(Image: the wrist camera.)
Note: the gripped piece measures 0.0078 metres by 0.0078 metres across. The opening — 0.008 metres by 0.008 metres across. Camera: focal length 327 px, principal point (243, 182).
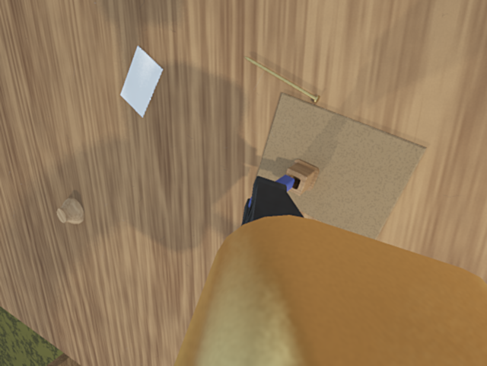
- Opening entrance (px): (293, 182)
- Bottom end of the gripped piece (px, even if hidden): (288, 181)
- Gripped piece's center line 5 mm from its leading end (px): (285, 183)
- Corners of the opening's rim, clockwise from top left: (290, 174), (301, 179), (297, 190), (286, 184)
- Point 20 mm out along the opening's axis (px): (280, 191)
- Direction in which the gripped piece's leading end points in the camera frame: [0.52, -0.29, 0.80]
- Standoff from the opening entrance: 3 mm
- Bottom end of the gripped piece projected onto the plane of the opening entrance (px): (290, 180)
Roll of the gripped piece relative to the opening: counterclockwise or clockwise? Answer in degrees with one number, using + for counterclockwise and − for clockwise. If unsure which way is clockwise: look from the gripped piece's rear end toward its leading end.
-0.8
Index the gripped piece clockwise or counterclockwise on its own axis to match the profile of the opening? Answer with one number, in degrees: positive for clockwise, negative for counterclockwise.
-0.8
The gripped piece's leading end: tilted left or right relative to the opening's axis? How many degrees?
Unclear from this view: somewhere between 9.0 degrees left and 21.0 degrees right. A closer look or another angle would help.
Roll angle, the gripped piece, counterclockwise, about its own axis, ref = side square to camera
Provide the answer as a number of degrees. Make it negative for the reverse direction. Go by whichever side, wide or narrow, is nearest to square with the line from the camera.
30.7
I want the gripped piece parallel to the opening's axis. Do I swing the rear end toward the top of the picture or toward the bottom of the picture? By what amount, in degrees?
Unclear from this view: somewhere between 5.0 degrees up and 25.0 degrees down. A closer look or another angle would help.
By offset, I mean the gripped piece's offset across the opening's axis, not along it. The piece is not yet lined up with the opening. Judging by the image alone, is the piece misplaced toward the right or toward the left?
Toward the left
